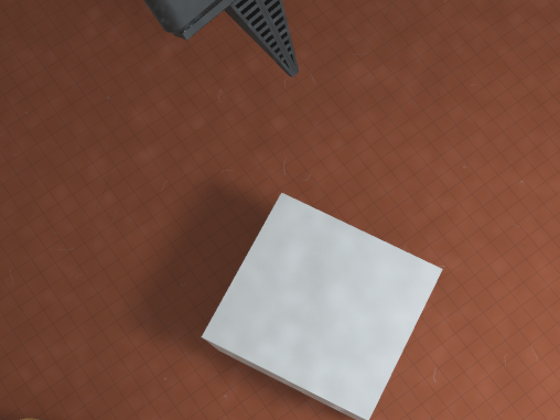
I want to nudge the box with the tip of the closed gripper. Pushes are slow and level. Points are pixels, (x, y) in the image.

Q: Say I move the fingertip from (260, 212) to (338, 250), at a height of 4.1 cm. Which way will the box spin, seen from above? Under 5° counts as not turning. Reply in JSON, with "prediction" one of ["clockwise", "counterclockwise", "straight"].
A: {"prediction": "clockwise"}
